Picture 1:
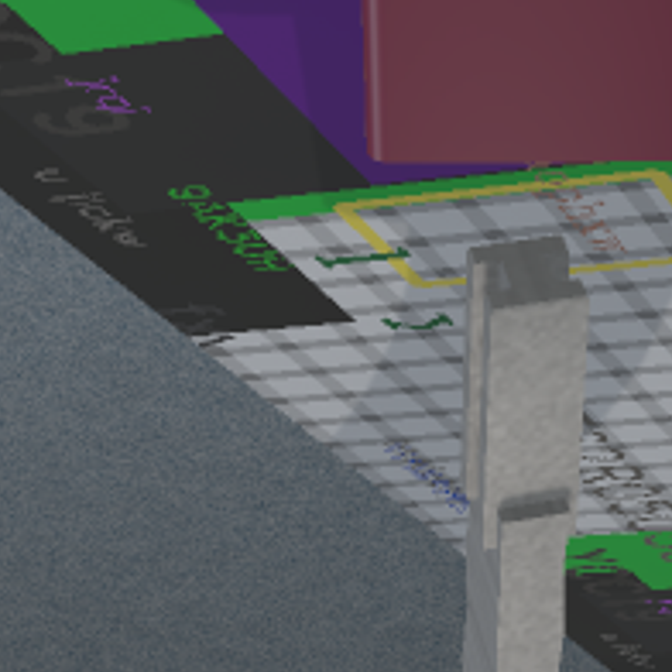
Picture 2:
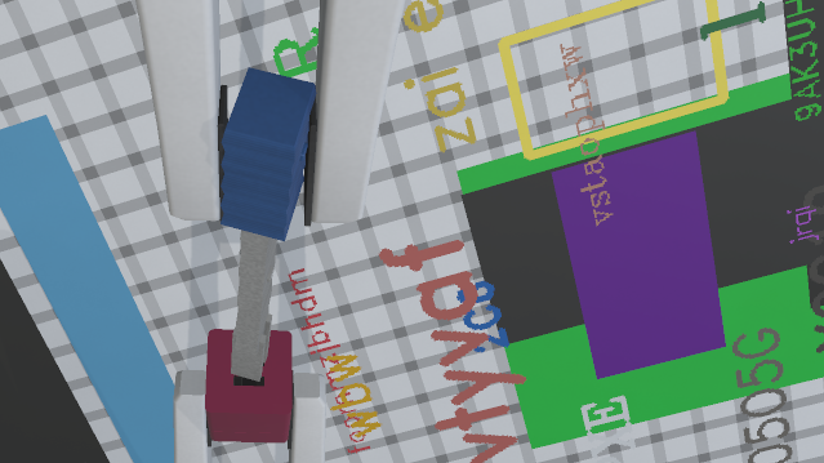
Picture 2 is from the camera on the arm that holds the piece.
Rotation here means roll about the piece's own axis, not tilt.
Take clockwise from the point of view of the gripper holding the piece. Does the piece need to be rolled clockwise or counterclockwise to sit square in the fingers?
counterclockwise

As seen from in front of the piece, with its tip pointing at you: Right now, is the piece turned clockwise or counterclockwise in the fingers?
counterclockwise
